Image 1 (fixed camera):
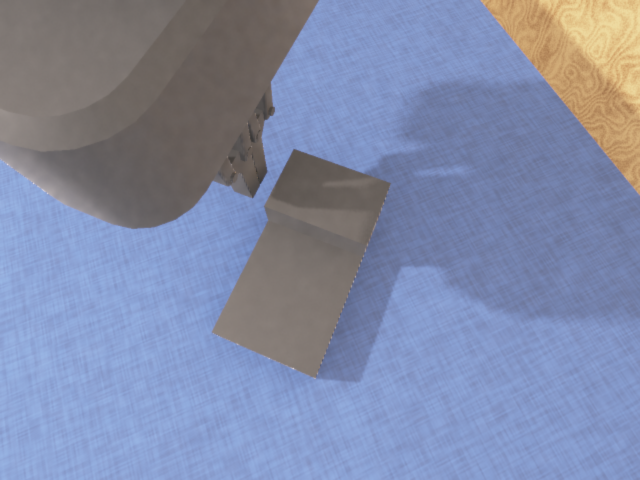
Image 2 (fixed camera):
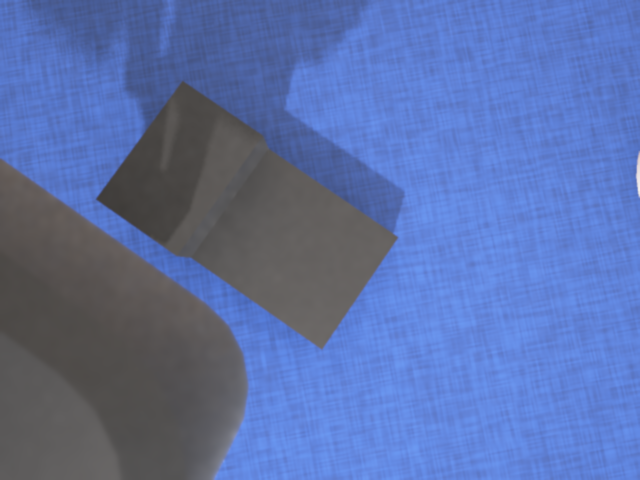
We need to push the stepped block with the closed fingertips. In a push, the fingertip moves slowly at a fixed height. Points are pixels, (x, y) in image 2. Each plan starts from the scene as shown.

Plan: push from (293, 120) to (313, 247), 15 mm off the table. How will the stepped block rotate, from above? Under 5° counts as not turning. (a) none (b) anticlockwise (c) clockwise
c

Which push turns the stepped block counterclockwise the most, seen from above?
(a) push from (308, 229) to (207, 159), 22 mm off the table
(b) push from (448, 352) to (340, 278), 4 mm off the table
(a)

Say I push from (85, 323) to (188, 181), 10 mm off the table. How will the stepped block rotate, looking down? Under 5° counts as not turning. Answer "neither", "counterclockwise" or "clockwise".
clockwise

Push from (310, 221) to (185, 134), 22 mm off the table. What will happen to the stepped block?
It slides, and turns counterclockwise by about 15° (seen from above).

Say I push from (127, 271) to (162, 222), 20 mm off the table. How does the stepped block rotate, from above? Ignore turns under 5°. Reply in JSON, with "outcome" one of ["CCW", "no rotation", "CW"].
{"outcome": "CW"}

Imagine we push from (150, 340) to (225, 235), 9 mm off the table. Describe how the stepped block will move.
It slides along with almost no turn.

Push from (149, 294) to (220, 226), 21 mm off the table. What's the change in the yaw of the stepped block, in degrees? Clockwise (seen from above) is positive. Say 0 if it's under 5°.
0

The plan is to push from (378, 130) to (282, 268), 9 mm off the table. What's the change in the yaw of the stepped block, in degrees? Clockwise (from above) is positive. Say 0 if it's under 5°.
39

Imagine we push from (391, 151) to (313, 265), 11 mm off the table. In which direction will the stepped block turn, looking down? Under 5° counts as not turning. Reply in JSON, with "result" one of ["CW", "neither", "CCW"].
{"result": "CW"}

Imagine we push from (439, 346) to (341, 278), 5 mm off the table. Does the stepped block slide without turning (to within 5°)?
Yes
